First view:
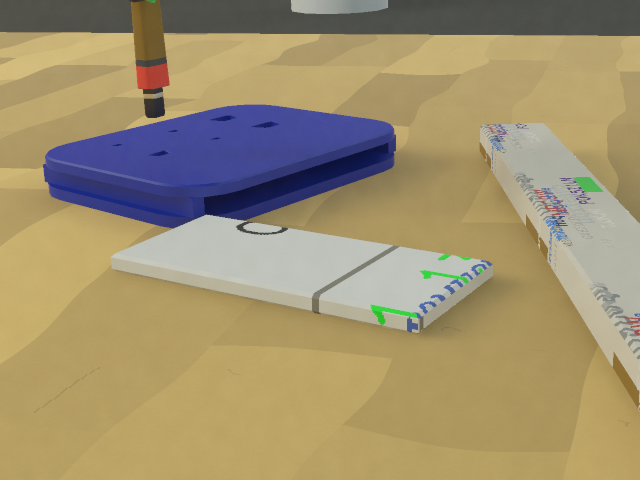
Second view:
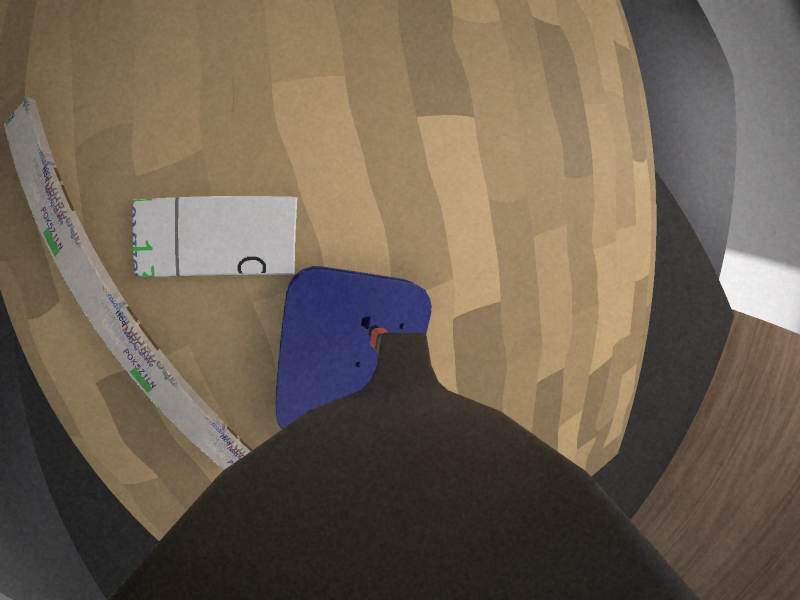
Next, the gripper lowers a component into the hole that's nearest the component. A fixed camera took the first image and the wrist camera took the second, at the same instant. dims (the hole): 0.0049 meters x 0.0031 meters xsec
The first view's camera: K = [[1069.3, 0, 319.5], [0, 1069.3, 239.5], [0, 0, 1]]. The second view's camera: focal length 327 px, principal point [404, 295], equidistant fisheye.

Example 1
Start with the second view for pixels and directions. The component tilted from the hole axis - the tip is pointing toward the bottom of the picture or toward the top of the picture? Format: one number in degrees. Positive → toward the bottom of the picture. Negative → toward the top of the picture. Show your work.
Tip at [372, 330]
10 mm back along its center line: [381, 341]
If it were straight, that would be at [381, 342]
The difference has a component of 0.4 px toward the top of the picture
At about 2.96 px/mm, that's 0.4 / 2.96 = 0.1 mm
Its back end leans asin(0.1 / 10) = 1° that way, so its tip points toward the bottom of the picture
Answer: 1

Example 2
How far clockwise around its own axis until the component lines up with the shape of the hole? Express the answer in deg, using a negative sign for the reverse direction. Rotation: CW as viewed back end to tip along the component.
4
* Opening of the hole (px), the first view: [159, 153]
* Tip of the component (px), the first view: [156, 116]
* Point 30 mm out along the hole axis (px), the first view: [148, 9]
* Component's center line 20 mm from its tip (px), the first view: [147, 20]
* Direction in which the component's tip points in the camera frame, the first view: [0.05, 0.95, 0.32]
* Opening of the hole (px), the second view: [365, 322]
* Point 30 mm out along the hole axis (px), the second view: [395, 358]
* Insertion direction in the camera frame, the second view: [-0.37, -0.26, 0.89]
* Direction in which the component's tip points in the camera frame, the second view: [-0.38, -0.24, 0.89]
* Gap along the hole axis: 8.0 mm
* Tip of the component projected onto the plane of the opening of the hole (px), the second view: [365, 322]
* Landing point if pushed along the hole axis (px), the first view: [159, 153]
